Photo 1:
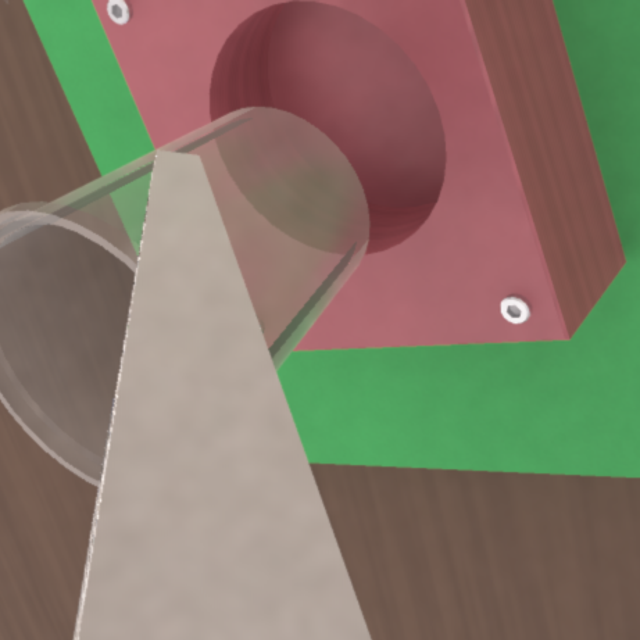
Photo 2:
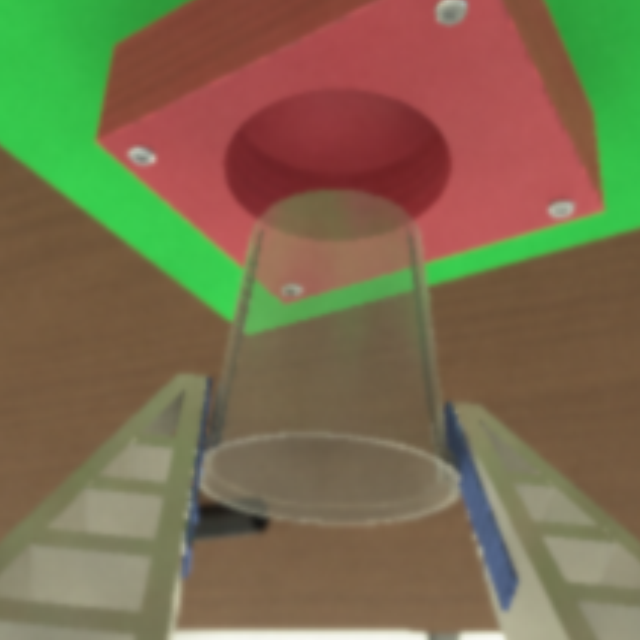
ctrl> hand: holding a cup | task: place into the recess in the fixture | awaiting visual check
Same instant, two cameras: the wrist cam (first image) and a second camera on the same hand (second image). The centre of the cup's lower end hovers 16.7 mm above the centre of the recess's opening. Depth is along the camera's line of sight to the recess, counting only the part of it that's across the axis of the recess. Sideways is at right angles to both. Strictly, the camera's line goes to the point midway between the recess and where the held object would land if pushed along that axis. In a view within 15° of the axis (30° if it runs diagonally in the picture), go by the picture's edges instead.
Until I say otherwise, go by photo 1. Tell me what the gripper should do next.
It's lined up and straight, so push it straight in.
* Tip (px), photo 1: (279, 202)
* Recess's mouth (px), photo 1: (320, 135)
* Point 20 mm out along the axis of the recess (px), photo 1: (238, 199)
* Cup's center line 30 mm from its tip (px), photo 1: (132, 323)
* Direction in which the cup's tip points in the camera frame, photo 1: [0.59, -0.51, 0.63]
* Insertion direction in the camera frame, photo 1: [0.59, -0.51, 0.63]
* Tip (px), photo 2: (334, 244)
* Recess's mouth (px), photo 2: (335, 173)
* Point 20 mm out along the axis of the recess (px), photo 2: (330, 277)
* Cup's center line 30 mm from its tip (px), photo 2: (326, 426)
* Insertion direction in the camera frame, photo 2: [0.09, -0.91, 0.40]
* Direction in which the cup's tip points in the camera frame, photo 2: [0.09, -0.91, 0.40]
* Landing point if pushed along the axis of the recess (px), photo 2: (338, 157)
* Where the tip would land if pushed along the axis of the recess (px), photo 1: (345, 147)
